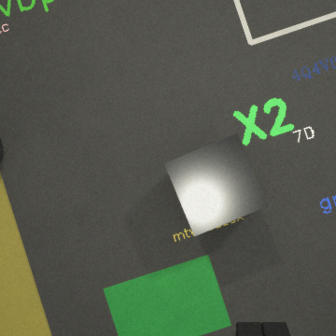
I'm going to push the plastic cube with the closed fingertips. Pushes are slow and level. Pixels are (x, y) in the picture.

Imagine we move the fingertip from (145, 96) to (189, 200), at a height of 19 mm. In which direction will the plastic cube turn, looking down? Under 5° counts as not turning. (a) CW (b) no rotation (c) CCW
c
